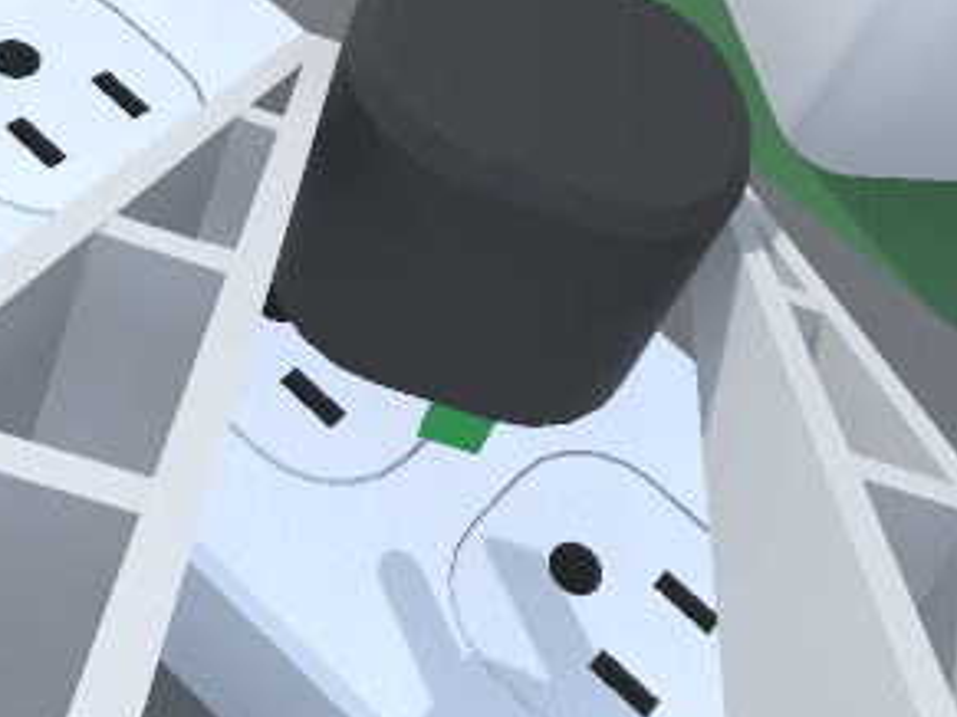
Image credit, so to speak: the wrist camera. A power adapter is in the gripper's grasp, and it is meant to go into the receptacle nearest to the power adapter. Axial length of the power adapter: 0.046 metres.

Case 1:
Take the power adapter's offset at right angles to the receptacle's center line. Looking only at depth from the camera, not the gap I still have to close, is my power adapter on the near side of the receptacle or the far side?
It's on the near side.

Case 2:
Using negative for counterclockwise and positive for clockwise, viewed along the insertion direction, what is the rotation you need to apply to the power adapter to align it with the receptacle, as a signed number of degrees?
+29°

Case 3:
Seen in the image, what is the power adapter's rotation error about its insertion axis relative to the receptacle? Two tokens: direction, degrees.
anticlockwise 29

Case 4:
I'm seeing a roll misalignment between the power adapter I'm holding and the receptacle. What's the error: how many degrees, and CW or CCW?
29° CCW

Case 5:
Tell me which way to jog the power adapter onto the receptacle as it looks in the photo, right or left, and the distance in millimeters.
Left, 10.7 millimeters

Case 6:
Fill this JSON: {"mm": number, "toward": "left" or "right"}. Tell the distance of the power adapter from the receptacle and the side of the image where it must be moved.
{"mm": 10.7, "toward": "left"}

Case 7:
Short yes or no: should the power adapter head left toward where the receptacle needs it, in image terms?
Yes
